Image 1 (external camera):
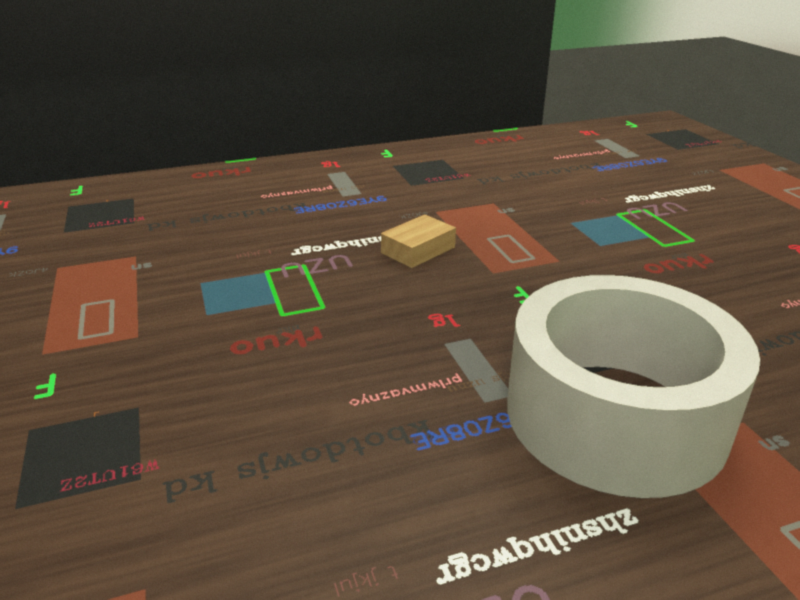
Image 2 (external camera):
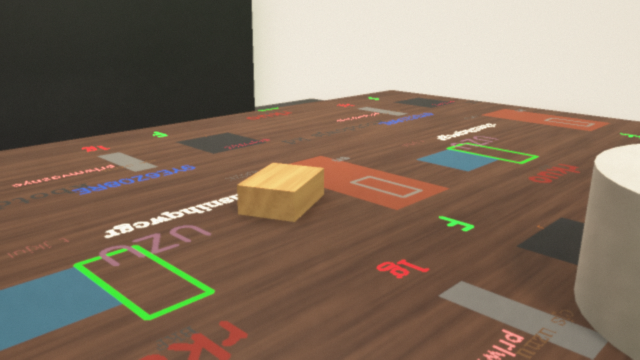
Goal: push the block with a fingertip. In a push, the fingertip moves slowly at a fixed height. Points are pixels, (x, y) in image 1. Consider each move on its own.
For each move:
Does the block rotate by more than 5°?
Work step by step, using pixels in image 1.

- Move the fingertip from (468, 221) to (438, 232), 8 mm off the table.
Center of mass: (418, 240)
The line of the push goes through the center of mass.
That leaves almost no lever to turn it.
Answer: No.

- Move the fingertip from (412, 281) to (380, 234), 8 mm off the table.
Center of mass: (418, 240)
Looking along the push, its line passes 22 mm left of the center of mass.
Pushing on the left turns it clockwise.
Answer: Yes.

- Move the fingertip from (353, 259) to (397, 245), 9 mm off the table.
Center of mass: (418, 240)
The line of the push goes through the center of mass.
That leaves almost no lever to turn it.
Answer: No.
